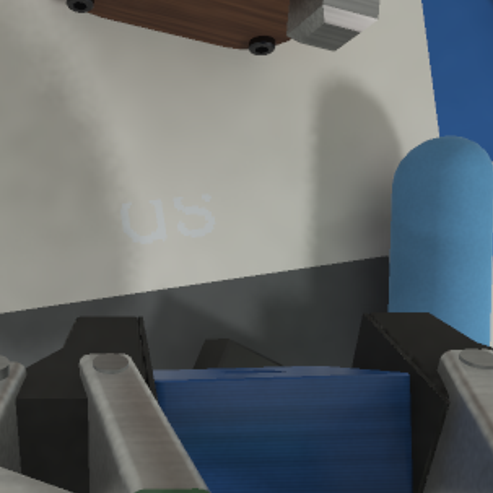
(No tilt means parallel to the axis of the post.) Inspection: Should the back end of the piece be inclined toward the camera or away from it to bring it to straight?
The back end should be inclined 3.8° toward the camera.
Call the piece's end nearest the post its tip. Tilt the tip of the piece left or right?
Right
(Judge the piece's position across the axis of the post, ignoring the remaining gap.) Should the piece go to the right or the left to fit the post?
It should go to the right.
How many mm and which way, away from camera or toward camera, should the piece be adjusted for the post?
15.3 mm toward the camera.
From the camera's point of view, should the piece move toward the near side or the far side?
Toward the near side.
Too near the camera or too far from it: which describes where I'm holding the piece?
Too far from it.
